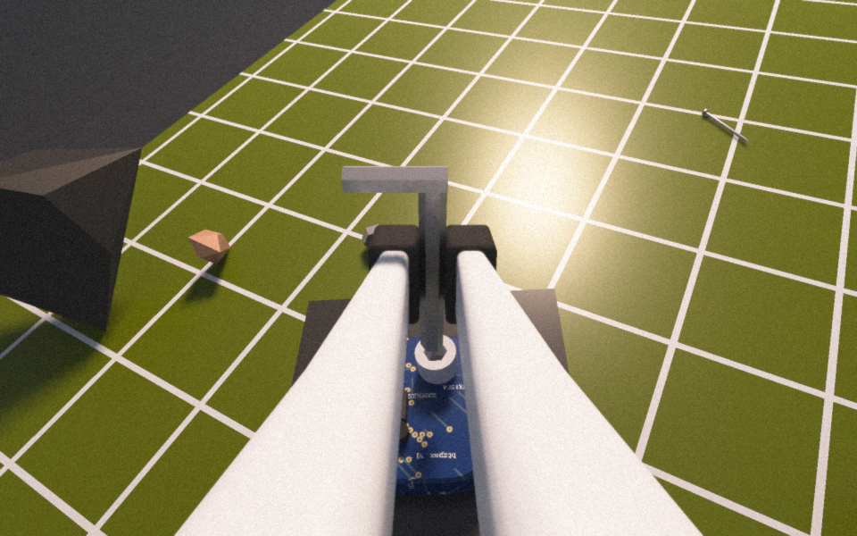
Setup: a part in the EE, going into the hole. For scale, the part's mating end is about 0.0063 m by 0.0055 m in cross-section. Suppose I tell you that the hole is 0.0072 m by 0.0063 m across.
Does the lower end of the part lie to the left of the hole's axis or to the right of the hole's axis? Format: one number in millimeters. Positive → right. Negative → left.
-0.6
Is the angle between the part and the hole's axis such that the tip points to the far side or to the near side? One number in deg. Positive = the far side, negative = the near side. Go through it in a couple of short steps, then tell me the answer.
Tip at x=431, y=344
50 mm back along its center line: x=432, y=195
If it were straight, that would be at x=406, y=216
The difference has a component of 18.1 px to the far side
At about 3.17 px/mm, that's 18.1 / 3.17 = 5.7 mm
Its top leans asin(5.7 / 50) = 7° that way, so its tip points to the near side
Final answer: -7
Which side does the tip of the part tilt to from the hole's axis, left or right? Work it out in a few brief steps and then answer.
Tip at x=431, y=344
50 mm back along its center line: x=432, y=195
If it were straight, that would be at x=406, y=216
The difference has a component of 30.6 px right
At about 4.68 px/mm, that's 30.6 / 4.68 = 6.5 mm
Its top leans asin(6.5 / 50) = 7° that way, so its tip points left
Final answer: left
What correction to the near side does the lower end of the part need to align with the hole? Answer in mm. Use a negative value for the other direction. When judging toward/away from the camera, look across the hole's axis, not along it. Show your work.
Tip at x=431, y=344, hole at x=435, y=351
Gap along the axis ≈ 9.0 mm
Pushed straight in, it lands at x=435, y=361
Its miss has a component of 9.7 px to the near side
Scale that way ≈ 2.93 px/mm
Offset = 9.7 / 2.93 = 3.3 mm
Final answer: -3.3
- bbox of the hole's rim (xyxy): [423, 342, 446, 360]
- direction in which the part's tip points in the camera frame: [0.00, 0.75, 0.67]
